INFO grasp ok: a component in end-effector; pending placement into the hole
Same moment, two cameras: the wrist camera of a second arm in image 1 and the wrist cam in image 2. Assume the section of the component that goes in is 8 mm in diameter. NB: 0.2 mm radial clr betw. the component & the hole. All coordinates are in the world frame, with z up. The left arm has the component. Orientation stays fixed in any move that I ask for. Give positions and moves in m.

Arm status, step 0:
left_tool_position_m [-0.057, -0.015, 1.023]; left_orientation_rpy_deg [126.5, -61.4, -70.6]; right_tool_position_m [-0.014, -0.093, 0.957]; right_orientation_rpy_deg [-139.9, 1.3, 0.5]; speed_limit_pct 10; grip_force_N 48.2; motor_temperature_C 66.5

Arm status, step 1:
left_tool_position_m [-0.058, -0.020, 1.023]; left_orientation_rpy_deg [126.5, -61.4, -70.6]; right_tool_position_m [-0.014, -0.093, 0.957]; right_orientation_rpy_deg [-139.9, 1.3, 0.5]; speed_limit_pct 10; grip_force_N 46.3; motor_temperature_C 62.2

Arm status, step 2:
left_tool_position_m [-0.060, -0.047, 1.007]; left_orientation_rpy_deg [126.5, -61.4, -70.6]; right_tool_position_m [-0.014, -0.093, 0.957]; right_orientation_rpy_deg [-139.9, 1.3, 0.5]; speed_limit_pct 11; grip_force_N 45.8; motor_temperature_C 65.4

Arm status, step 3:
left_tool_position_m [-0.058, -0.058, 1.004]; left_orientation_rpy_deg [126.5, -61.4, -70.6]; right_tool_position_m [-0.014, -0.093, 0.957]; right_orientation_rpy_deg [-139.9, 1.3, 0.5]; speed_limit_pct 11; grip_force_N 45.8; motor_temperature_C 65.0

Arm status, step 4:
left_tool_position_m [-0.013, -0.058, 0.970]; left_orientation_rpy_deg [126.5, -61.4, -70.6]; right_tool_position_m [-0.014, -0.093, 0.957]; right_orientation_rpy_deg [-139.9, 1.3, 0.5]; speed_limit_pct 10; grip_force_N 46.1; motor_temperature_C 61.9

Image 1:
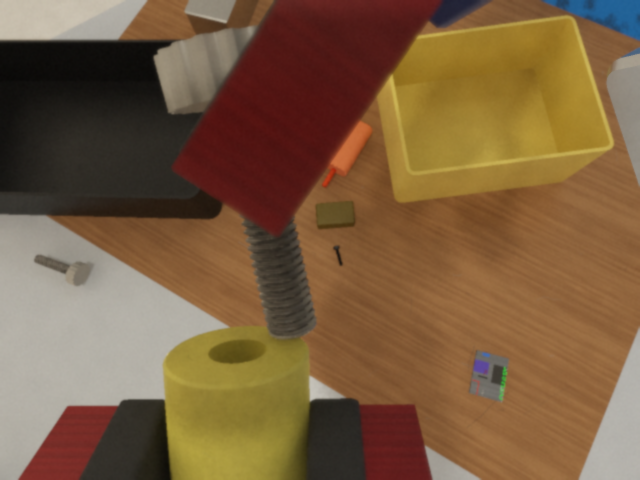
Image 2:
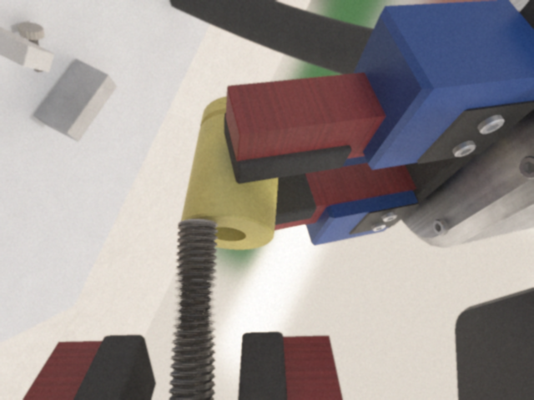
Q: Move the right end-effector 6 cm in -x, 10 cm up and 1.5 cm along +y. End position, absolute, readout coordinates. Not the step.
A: [-0.074, -0.078, 1.057]
